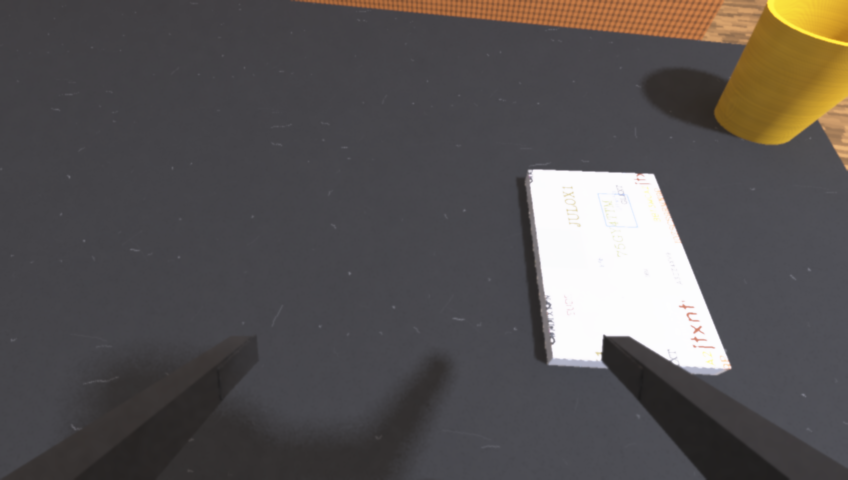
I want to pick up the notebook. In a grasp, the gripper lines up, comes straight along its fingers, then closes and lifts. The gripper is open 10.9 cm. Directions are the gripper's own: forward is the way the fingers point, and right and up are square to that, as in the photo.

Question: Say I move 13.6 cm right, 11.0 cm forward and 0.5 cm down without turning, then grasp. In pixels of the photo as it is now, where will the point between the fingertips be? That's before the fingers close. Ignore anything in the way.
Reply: (655, 274)

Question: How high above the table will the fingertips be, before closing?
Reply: 0.7 cm

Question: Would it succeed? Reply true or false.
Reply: false

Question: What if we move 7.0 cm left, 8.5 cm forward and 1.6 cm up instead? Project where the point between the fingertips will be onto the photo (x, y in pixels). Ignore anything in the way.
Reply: (297, 249)

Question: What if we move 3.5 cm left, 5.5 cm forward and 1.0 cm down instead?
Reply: (352, 316)

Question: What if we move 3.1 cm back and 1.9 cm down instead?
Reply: (429, 479)

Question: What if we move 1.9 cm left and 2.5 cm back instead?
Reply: (354, 390)

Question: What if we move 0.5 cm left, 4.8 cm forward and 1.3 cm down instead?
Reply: (416, 326)

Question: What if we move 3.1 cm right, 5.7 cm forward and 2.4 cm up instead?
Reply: (495, 242)

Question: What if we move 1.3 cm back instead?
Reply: (428, 367)

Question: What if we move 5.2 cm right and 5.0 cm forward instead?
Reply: (545, 297)
